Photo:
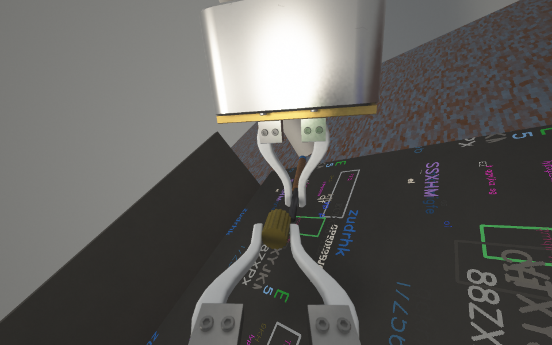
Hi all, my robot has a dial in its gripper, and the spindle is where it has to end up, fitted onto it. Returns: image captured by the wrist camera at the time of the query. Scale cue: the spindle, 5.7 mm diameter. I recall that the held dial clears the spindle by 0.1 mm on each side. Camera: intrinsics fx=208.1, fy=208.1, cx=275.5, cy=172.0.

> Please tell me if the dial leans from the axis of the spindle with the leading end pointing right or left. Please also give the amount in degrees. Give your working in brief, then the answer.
Leading end at [279, 218]
20 mm back along its center line: [273, 238]
If it were straight, that would be at [273, 239]
The difference has a component of 0.1 px right
At about 1.66 px/mm, that's 0.1 / 1.66 = 0.1 mm
Its back end leans asin(0.1 / 20) = 0° that way
Final answer: 0 deg

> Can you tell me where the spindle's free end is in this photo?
[291, 220]

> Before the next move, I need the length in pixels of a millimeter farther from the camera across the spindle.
1.1

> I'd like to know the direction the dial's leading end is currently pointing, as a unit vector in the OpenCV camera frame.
[0.17, -0.41, 0.90]

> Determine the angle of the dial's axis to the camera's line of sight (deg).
38 deg

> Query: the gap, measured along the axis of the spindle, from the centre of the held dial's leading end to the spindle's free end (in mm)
3.5 mm

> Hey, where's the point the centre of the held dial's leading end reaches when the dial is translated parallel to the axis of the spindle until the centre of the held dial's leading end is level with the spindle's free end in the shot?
[280, 215]
